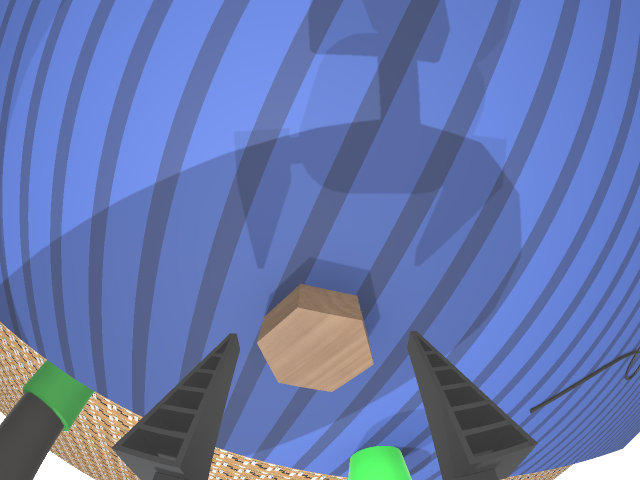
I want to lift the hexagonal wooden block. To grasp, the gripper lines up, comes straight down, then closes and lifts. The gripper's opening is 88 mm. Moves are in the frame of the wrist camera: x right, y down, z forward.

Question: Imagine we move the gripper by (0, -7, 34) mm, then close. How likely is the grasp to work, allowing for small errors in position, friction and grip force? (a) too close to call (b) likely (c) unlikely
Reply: a
